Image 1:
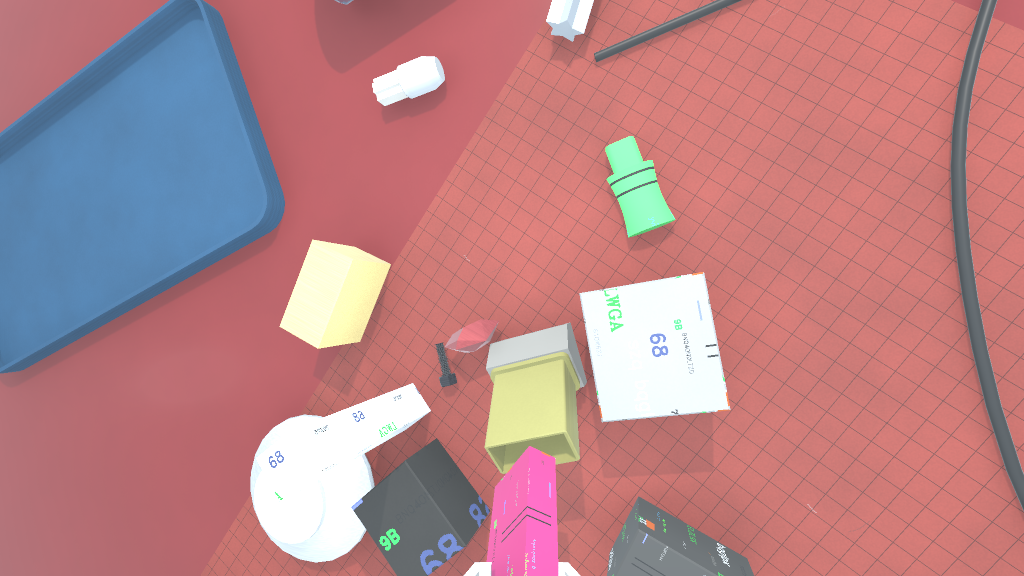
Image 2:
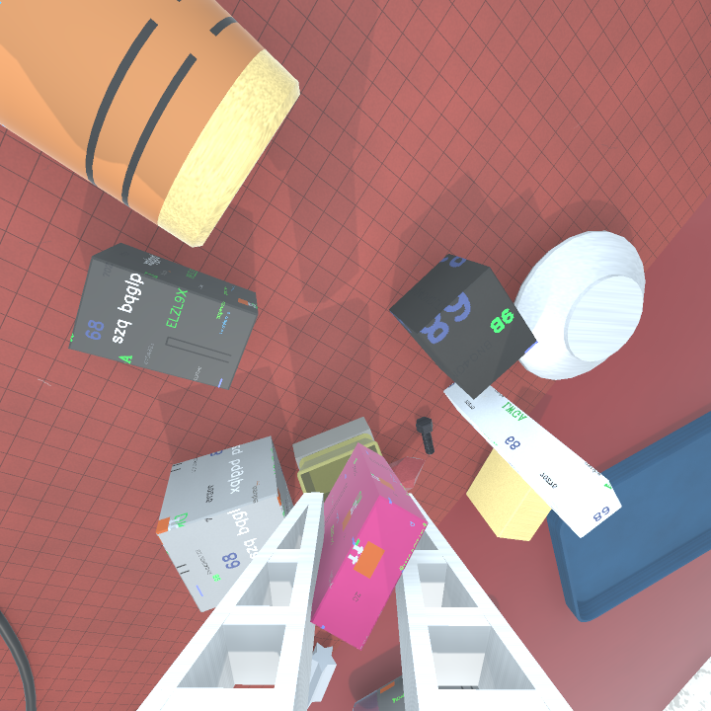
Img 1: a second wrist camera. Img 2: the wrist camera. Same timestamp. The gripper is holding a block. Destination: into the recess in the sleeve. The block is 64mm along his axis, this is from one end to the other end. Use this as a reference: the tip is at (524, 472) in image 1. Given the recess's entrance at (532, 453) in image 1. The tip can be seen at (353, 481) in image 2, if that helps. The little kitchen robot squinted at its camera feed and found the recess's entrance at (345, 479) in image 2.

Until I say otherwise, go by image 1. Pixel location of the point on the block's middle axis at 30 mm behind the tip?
(520, 557)

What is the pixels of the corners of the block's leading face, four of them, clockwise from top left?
(529, 445), (555, 457), (519, 497), (495, 486)

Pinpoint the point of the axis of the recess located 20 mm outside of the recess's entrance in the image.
(529, 506)

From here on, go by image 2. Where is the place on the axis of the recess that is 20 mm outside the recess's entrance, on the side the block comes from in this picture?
(347, 488)

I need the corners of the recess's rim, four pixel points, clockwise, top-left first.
(300, 474), (374, 444), (389, 483), (314, 515)

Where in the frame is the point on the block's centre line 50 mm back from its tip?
(364, 539)

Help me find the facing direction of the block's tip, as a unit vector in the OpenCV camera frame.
[-0.07, 0.09, 0.99]

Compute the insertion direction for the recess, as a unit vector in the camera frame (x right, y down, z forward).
[-0.08, 0.18, 0.98]

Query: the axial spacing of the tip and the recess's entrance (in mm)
7 mm

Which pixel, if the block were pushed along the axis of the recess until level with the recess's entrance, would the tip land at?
(352, 478)

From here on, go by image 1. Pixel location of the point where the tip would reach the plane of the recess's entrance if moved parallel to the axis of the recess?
(525, 454)

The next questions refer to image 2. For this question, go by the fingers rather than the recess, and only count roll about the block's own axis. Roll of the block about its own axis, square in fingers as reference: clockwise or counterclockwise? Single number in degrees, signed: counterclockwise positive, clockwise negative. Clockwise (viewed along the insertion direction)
-29

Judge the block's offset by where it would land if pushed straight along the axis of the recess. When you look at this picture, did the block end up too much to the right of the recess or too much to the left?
right

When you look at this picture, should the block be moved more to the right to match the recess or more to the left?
left

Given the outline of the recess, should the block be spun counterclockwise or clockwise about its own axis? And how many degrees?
Clockwise, 39 degrees

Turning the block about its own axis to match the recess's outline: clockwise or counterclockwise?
Clockwise

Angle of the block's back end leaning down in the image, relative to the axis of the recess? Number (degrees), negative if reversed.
6

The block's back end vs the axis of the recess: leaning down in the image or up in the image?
Down

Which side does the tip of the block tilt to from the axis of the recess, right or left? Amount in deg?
Right, 1 degree

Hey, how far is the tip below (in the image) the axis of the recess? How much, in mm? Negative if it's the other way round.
0
